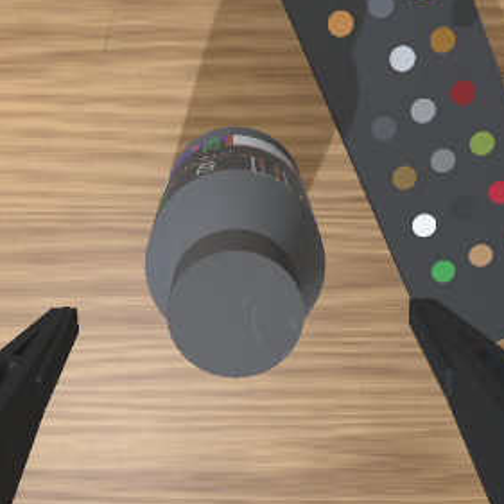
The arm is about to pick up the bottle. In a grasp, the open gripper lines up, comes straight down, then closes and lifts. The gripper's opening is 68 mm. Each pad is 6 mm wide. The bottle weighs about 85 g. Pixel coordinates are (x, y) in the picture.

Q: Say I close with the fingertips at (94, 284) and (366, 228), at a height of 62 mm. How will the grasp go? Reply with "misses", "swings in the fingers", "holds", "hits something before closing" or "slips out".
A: holds
